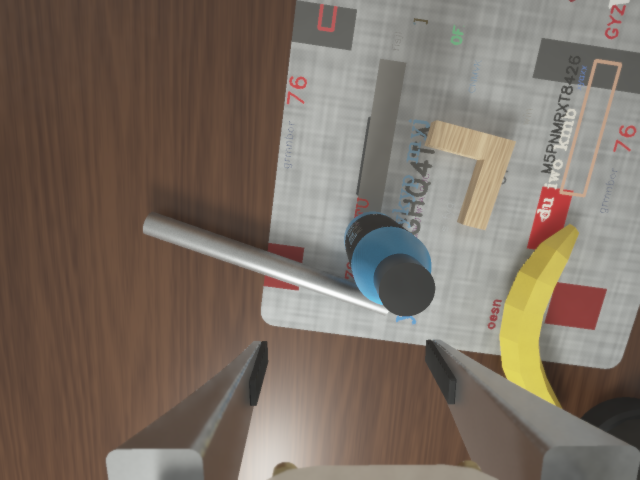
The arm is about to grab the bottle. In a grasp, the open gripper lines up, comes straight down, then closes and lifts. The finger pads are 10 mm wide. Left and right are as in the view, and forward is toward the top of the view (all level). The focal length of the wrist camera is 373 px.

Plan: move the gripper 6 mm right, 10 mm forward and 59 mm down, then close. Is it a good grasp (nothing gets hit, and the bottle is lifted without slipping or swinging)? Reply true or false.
false

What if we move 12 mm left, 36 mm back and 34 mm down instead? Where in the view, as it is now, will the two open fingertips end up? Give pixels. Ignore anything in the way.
(256, 383) and (380, 382)

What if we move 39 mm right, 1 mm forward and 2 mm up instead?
(363, 352) and (523, 351)

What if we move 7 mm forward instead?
(267, 334) and (426, 333)

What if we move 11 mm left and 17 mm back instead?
(241, 388) and (395, 386)
